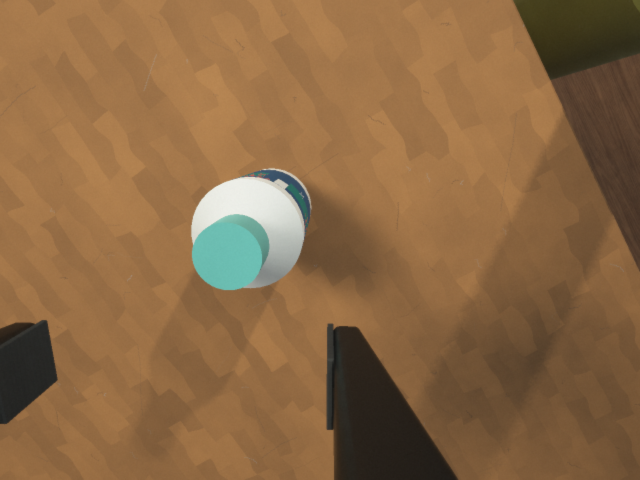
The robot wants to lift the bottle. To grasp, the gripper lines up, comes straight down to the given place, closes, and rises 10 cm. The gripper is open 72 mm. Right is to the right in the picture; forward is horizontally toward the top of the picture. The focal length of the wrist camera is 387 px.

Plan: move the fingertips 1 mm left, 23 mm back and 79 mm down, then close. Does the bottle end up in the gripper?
No
